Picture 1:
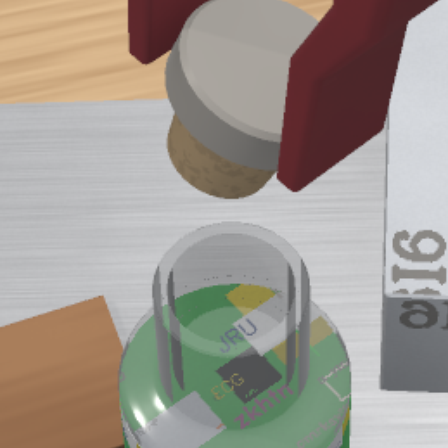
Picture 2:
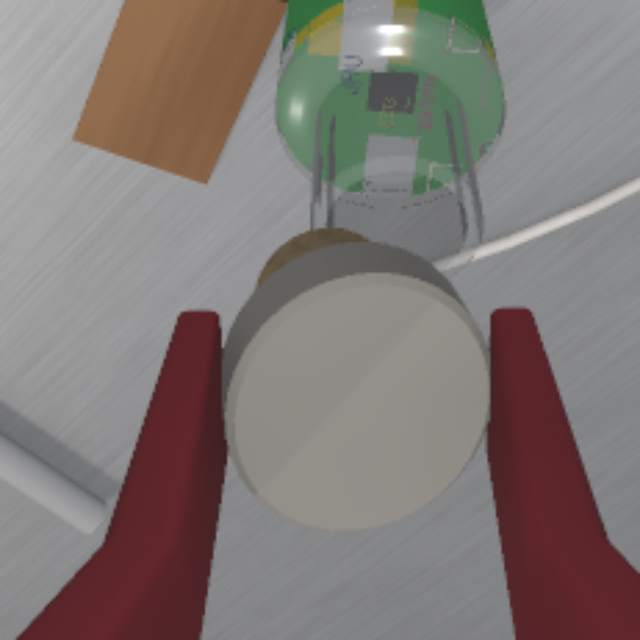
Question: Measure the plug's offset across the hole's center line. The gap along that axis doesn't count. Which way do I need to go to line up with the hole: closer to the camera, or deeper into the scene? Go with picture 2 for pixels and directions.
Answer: Deeper into the scene.

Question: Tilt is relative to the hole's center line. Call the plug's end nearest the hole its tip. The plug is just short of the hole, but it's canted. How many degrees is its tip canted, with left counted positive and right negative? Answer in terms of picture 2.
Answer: +12°

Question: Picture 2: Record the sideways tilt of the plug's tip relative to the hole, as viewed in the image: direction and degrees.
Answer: Left, 12°

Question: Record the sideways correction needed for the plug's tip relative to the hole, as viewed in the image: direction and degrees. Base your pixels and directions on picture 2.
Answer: Right, 12°

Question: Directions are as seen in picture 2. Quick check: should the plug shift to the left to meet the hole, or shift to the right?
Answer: It should shift to the right.

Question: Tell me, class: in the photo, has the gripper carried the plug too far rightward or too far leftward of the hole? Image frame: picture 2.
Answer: It has carried it too far leftward.

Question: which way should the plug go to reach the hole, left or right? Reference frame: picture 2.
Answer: right

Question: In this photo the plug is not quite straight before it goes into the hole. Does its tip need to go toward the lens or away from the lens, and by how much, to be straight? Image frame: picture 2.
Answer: Toward the lens, 17°

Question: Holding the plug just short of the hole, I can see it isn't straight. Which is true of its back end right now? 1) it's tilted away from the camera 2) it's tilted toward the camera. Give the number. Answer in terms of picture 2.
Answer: 2
